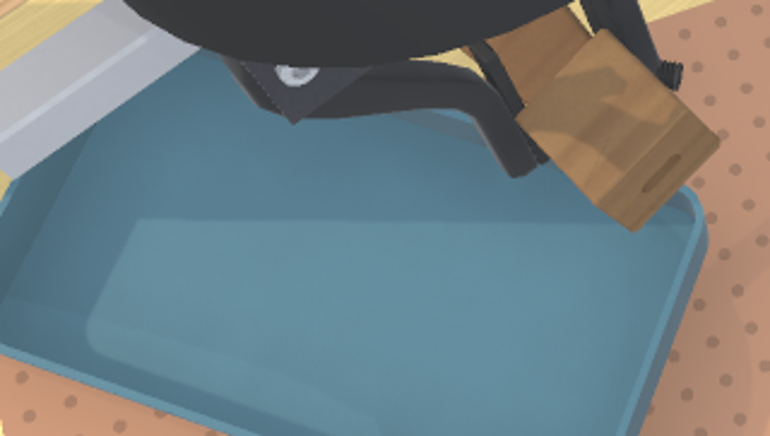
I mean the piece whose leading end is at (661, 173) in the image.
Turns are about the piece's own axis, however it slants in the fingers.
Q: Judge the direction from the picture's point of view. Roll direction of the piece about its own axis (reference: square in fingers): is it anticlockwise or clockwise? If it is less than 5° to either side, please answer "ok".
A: Anticlockwise

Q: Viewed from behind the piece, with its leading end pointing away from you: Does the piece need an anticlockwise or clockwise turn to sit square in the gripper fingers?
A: Anticlockwise
